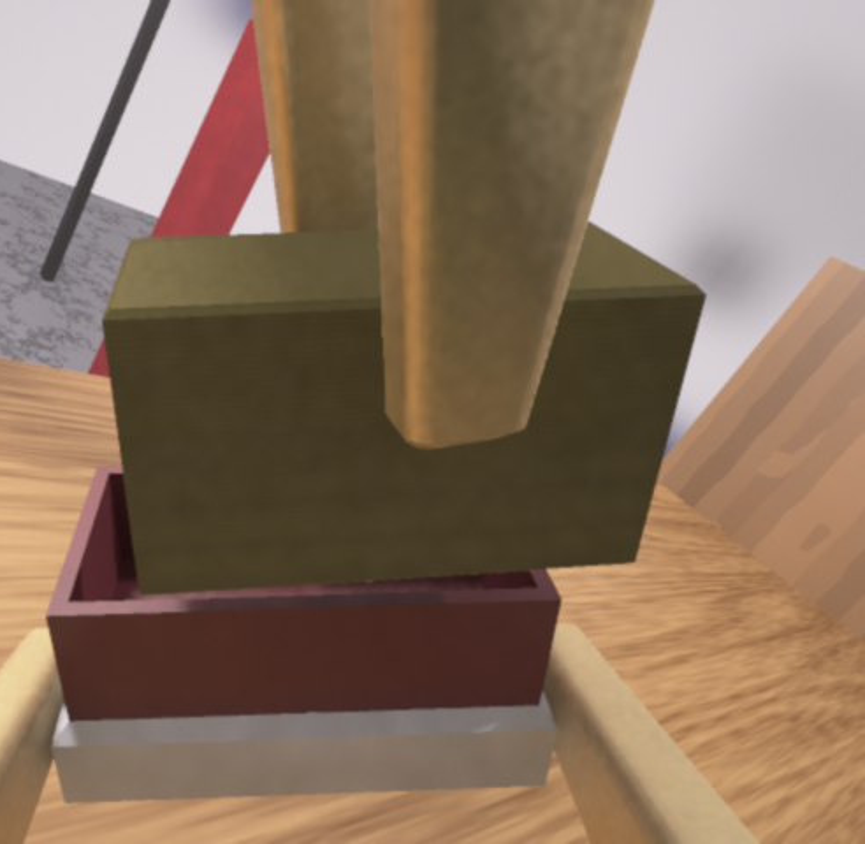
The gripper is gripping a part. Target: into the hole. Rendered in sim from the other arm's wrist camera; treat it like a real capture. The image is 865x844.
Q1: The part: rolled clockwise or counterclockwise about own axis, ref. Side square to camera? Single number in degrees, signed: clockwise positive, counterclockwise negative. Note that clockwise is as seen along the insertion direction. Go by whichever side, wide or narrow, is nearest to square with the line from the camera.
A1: -12.2
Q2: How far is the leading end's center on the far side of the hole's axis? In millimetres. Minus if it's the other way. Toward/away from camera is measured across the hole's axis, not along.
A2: -8.9
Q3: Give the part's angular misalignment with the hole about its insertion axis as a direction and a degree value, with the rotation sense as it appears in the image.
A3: anticlockwise 3.0 deg
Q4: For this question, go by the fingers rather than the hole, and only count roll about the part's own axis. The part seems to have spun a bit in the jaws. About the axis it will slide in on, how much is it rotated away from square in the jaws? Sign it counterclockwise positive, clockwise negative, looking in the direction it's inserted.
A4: -10.2°
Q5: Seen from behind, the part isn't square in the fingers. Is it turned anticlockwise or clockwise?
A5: clockwise
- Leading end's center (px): (372, 518)
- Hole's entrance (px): (299, 524)
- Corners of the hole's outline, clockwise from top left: (108, 473), (479, 463), (538, 588), (67, 602)
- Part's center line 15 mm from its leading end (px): (381, 350)
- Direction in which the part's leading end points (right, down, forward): [0.01, 0.88, 0.48]
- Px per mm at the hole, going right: 10.3
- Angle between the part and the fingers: 0.0°
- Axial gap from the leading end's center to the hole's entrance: 7.5 mm
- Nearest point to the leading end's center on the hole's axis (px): (298, 458)
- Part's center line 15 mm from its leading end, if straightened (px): (381, 350)
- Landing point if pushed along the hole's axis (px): (369, 589)
